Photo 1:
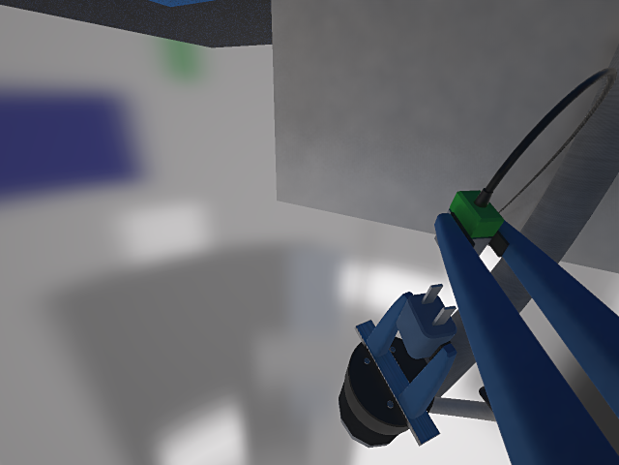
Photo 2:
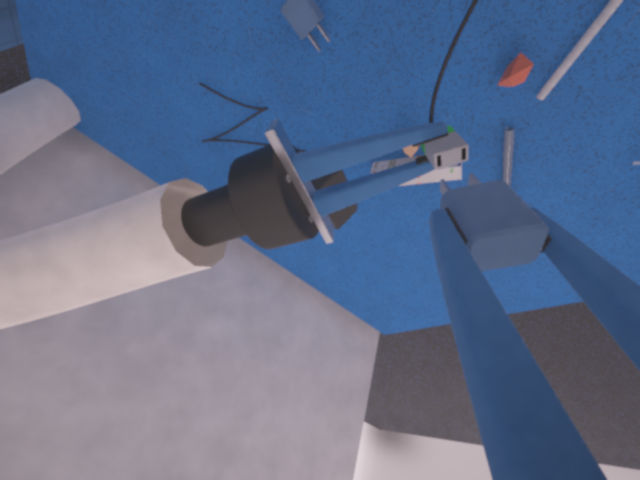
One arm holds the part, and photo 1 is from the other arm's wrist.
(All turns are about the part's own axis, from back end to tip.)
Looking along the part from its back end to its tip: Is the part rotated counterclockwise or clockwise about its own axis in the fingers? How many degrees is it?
Counterclockwise, 13°
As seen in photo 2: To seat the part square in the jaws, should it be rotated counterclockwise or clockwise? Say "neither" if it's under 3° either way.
Clockwise
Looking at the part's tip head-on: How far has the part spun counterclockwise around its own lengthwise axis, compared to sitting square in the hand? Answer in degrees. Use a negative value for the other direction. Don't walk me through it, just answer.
-13
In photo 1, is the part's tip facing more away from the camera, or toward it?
Toward
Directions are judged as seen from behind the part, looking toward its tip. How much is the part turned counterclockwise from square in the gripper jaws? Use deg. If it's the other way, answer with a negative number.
13
